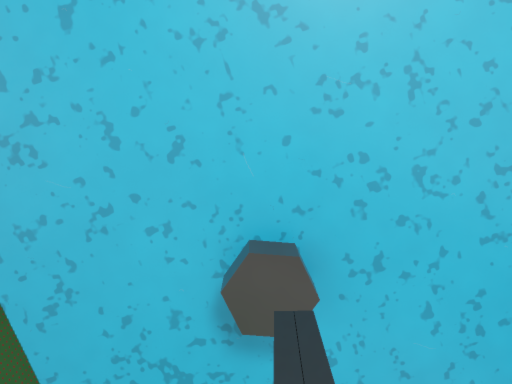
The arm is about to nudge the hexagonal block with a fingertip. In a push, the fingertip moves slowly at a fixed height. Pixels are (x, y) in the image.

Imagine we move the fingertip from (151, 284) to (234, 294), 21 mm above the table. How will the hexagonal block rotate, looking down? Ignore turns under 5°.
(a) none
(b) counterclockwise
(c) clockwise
a

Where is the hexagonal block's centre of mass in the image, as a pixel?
(269, 287)
